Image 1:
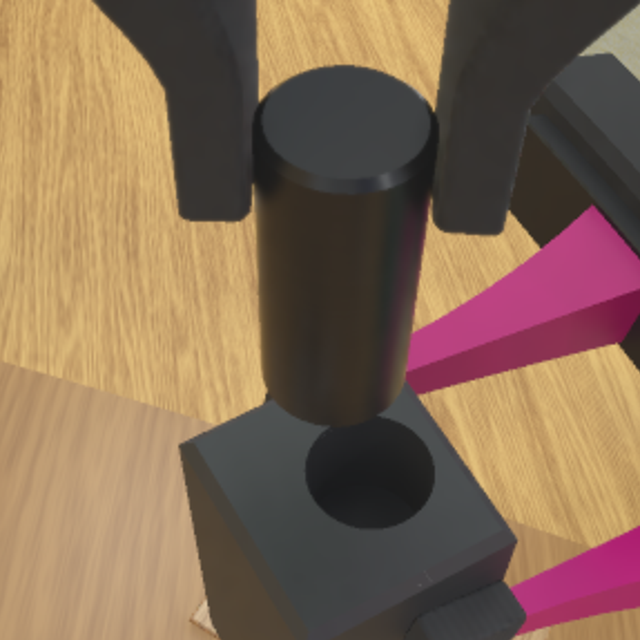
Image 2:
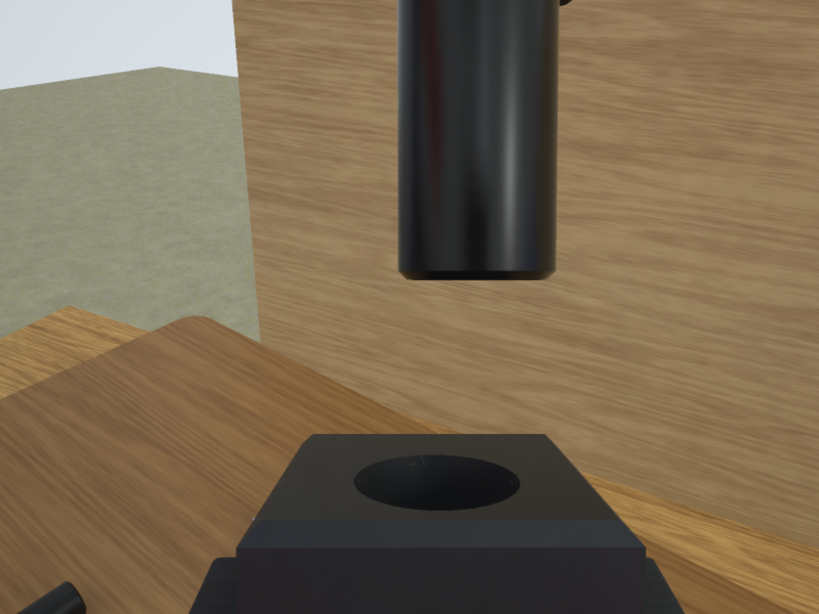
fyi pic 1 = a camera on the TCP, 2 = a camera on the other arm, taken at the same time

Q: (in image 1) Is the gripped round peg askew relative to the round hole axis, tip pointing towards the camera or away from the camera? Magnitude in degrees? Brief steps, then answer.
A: If it were straight, the gripped round peg would be seen about 34° from end-on
It's seen about 34° from end-on
Its back end leans 34 - 34 = 0°
Answer: 0°
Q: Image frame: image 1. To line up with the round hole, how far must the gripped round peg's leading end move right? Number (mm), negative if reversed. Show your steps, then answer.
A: Tip at (333, 369), round hole at (370, 471)
Gap along the axis ≈ 21.2 mm
Pushed straight in, it lands at (329, 457)
Its miss has a component of 41.2 px left
Scale that way ≈ 7.41 px/mm
Offset = 41.2 / 7.41 = 5.6 mm
Answer: 5.6
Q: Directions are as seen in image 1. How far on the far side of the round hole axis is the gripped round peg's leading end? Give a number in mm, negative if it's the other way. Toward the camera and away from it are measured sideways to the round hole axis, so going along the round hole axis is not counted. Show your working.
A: Image 1: tip at (333, 369), round hole at (370, 471)
Image 2: tip at (475, 279), round hole at (436, 479)
Let g be the gap along the axis, d the offset away from image 1's camera, and s the offset to the right in image 1
s ≈ -5.6 mm
In image 1 it looks 11.7 mm out along the axis: 0.49 g + 0.87 d + 0.03 s = 11.7
In image 2 it looks 21.3 mm out along the axis: 0.95 g - 0.17 d - 0.27 s = 21.3
Solving: g = 21.1 mm, d = 1.7 mm
Answer: 1.7
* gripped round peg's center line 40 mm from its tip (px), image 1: (345, 133)
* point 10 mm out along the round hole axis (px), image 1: (374, 433)
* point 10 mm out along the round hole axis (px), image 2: (436, 386)
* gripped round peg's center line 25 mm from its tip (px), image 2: (476, 49)
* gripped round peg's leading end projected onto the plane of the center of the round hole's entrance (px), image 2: (475, 468)
